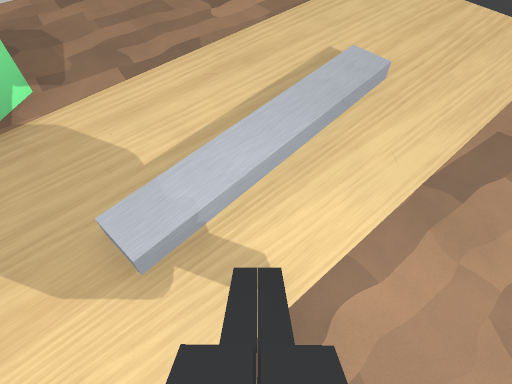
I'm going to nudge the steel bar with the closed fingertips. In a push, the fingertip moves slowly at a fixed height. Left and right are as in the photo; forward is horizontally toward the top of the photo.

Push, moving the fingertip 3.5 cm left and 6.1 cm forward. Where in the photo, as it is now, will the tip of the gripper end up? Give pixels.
[197, 181]

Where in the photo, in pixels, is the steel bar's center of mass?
[272, 133]

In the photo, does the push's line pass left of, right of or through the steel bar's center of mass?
Left of it

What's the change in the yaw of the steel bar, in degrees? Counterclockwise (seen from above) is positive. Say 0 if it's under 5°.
-14

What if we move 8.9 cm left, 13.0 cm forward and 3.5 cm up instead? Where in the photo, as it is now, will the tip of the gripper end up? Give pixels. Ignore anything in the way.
[117, 61]
